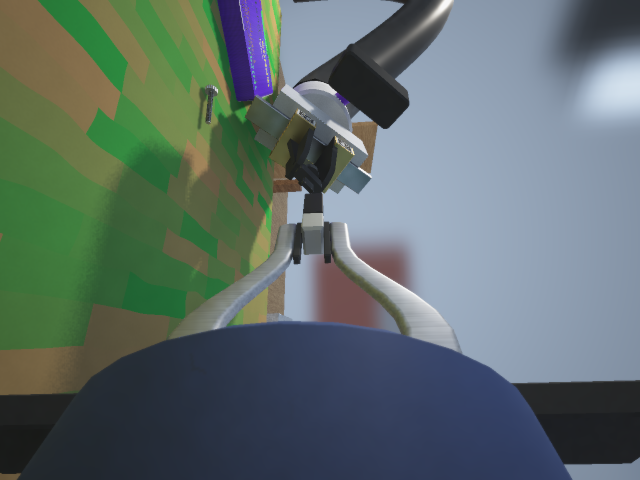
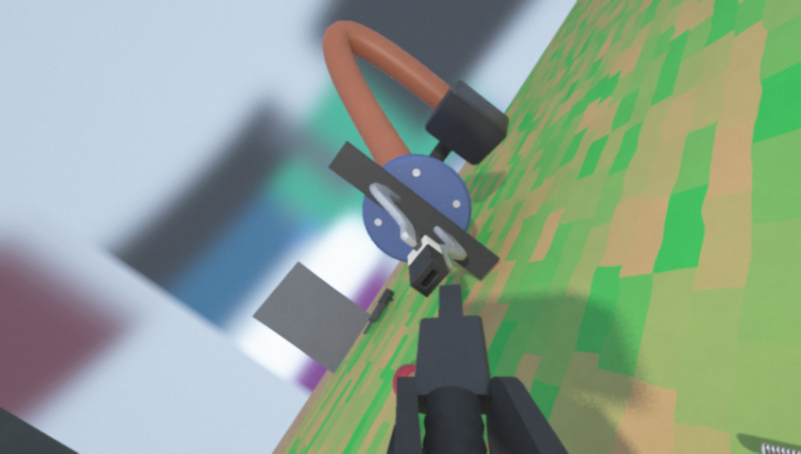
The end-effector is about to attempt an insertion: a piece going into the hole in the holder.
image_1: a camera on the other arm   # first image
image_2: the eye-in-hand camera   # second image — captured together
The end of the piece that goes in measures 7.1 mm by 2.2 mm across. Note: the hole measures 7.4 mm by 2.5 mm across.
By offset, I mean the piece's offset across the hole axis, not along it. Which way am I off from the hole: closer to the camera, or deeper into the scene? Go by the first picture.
Closer to the camera.
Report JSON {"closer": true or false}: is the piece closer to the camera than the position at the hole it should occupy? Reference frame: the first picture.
{"closer": true}
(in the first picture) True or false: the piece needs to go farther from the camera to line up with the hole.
True
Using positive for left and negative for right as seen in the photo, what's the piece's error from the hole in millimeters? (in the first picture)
+4 mm
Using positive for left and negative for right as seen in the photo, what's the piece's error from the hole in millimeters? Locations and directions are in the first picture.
+4 mm
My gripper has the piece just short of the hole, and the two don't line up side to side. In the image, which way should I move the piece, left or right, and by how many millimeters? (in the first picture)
Right, 4 mm
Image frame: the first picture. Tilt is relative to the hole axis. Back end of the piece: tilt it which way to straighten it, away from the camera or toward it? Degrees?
Toward the camera, 14°
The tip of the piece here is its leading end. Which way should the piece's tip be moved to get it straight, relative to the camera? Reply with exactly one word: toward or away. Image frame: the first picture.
away
